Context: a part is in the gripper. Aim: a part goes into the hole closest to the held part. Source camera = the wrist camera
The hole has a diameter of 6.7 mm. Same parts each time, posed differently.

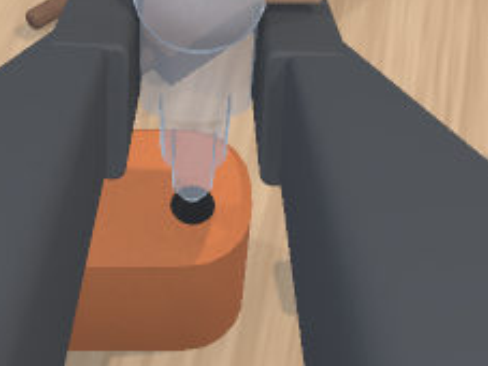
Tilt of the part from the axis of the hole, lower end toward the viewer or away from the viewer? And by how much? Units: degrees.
0°

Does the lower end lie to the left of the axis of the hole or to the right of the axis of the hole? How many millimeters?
0 mm

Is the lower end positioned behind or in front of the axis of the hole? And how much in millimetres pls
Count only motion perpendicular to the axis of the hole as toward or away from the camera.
0 mm
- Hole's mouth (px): (192, 204)
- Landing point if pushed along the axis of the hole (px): (191, 204)
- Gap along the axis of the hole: 3 mm

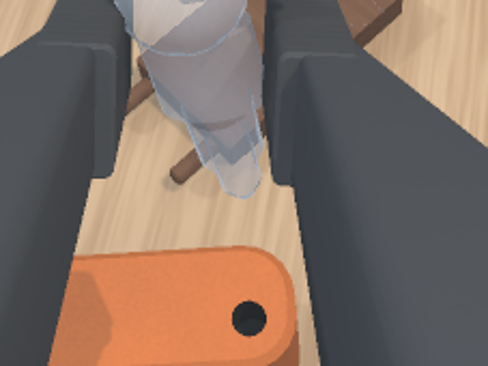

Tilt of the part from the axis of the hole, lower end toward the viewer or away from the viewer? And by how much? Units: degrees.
10° toward

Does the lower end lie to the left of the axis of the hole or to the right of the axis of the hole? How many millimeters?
3 mm right

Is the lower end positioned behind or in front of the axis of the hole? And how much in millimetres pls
1 mm in front
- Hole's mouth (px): (249, 318)
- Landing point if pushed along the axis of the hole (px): (265, 318)
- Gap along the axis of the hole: 58 mm

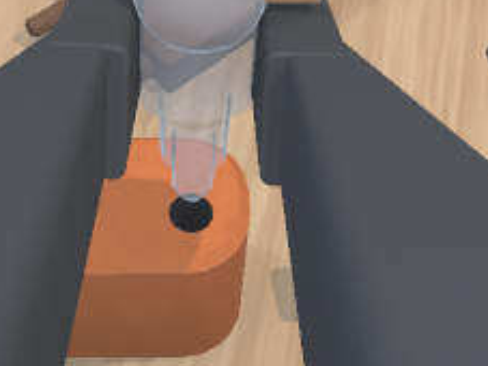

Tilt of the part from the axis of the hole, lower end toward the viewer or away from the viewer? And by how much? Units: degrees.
0°

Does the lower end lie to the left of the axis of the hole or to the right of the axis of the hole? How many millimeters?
0 mm

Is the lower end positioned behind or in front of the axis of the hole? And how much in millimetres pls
0 mm
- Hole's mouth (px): (191, 212)
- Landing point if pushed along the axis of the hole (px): (191, 212)
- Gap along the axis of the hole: 5 mm

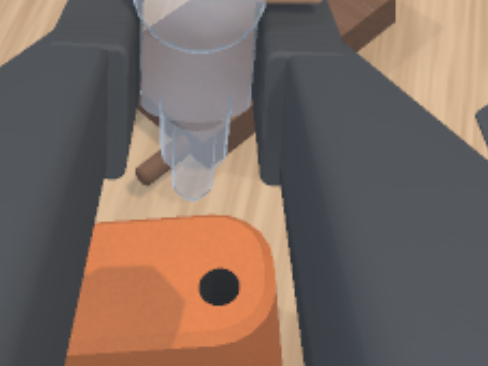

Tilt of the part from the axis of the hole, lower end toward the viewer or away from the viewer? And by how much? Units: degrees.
4° away

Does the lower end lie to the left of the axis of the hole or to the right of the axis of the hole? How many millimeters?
2 mm left

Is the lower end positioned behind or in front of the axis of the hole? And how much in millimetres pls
1 mm behind
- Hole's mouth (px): (219, 286)
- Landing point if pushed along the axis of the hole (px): (206, 281)
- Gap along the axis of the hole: 23 mm
